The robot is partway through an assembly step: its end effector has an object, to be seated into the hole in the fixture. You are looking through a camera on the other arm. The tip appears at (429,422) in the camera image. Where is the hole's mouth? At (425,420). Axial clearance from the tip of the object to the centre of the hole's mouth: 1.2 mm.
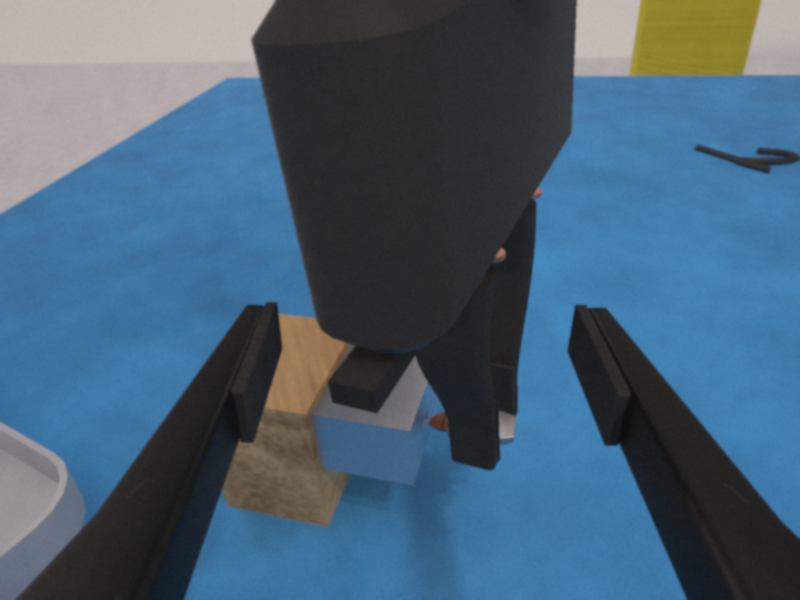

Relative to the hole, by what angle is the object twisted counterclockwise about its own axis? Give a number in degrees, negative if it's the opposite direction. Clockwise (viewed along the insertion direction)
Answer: 0
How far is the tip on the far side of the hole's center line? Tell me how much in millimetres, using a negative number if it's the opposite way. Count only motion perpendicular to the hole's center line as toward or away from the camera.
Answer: 1.5
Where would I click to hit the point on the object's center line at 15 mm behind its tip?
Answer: (475,426)
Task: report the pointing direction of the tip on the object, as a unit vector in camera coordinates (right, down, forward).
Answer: [-0.97, -0.03, 0.25]
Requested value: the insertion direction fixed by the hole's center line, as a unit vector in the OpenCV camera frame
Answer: [-0.96, -0.11, 0.25]
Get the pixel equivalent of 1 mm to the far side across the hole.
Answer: 0.6
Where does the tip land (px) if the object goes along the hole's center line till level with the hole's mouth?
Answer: (426,421)
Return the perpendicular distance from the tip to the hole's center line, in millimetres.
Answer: 1.5 mm
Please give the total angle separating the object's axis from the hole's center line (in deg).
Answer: 4°
